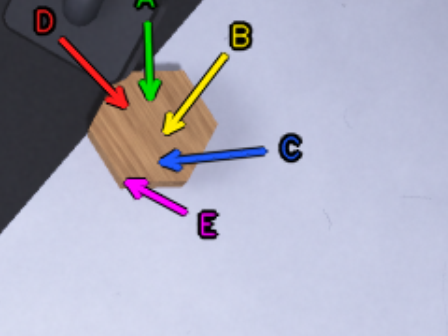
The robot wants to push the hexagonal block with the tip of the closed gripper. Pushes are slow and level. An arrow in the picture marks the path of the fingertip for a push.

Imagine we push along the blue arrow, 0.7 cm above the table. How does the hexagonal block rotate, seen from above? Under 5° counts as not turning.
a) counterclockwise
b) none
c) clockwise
c
